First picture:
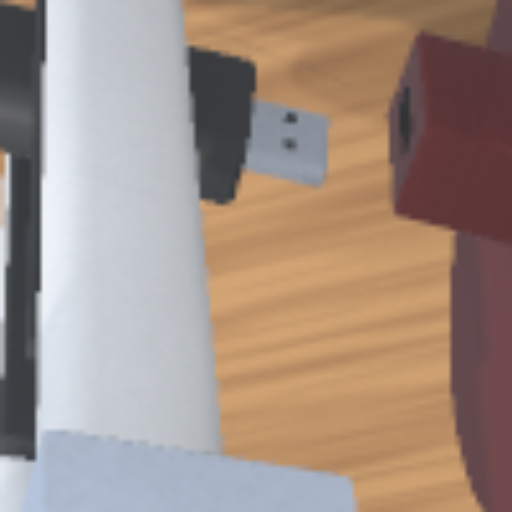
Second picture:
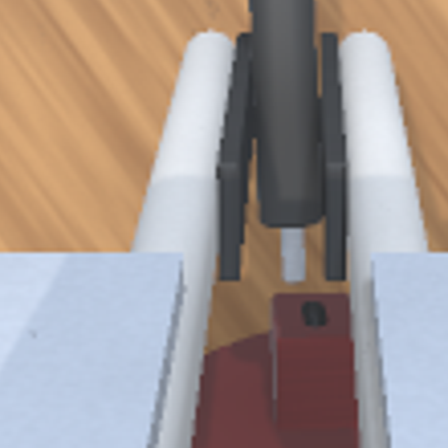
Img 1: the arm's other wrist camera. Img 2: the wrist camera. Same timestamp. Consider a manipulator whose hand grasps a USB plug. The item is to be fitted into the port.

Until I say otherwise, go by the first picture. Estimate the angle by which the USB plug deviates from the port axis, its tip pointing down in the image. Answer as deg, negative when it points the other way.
-1

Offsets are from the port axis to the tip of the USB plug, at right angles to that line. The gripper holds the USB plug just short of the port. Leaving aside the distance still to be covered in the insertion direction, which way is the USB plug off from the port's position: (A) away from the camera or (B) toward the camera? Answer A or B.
B

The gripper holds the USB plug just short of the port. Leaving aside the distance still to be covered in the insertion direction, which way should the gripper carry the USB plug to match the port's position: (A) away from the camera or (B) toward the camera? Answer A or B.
A

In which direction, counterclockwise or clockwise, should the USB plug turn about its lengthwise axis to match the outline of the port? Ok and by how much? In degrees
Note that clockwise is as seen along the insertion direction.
counterclockwise, 3°

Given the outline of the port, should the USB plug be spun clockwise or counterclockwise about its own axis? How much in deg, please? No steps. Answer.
counterclockwise, 3°

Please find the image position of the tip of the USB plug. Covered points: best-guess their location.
[325, 151]

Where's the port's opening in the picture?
[405, 119]

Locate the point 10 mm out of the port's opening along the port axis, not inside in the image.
[292, 90]

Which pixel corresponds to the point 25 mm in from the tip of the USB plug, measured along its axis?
[39, 83]

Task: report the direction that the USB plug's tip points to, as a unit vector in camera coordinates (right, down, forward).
[0.97, 0.22, -0.07]

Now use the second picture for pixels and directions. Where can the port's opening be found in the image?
[314, 313]

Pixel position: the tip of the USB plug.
[294, 272]

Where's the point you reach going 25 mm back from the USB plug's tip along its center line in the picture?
[285, 56]

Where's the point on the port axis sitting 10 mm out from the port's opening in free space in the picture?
[313, 230]

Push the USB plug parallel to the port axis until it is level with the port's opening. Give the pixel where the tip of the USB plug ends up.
[294, 326]

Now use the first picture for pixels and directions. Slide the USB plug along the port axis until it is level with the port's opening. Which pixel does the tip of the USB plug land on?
[398, 170]

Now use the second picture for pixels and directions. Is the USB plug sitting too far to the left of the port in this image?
Yes

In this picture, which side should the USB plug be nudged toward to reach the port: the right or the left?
It should be nudged toward the right.
